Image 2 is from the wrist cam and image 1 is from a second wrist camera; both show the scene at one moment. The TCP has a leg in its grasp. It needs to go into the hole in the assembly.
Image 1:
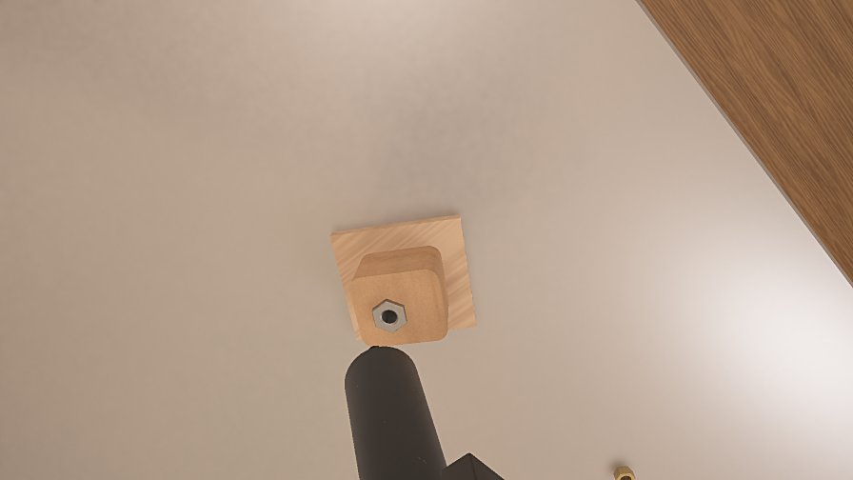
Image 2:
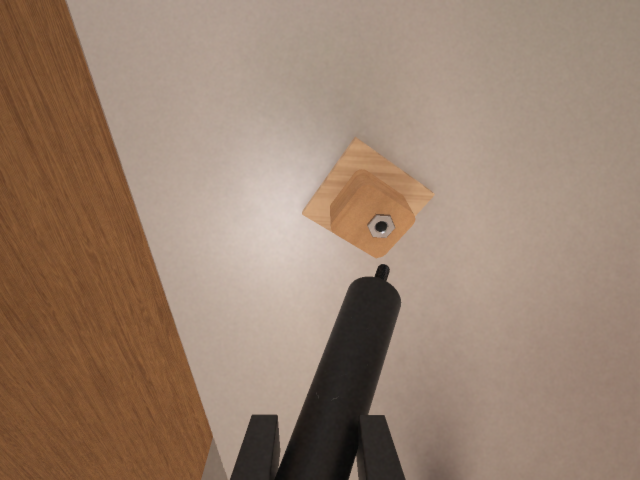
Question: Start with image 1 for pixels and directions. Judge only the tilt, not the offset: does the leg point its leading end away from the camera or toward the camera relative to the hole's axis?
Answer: away

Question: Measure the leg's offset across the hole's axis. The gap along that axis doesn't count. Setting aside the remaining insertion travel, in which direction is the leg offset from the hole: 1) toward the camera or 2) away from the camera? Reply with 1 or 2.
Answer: 1

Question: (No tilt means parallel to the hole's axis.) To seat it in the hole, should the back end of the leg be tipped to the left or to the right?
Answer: left
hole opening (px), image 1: (389, 317)
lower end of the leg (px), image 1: (375, 352)
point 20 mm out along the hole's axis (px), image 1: (382, 344)
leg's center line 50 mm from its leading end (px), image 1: (392, 426)
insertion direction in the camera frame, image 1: [0.06, -0.37, 0.93]
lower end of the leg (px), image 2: (383, 268)
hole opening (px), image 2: (381, 227)
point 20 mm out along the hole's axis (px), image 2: (387, 245)
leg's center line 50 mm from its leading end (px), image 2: (357, 344)
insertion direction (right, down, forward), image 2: [0.00, -0.51, 0.86]
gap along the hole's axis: 34 mm
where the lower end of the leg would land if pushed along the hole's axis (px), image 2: (374, 234)
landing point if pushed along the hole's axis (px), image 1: (387, 305)

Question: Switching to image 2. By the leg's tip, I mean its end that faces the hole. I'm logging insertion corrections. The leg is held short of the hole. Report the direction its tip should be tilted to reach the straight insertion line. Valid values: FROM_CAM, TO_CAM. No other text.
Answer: TO_CAM

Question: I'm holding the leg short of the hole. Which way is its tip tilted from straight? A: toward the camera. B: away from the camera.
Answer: B
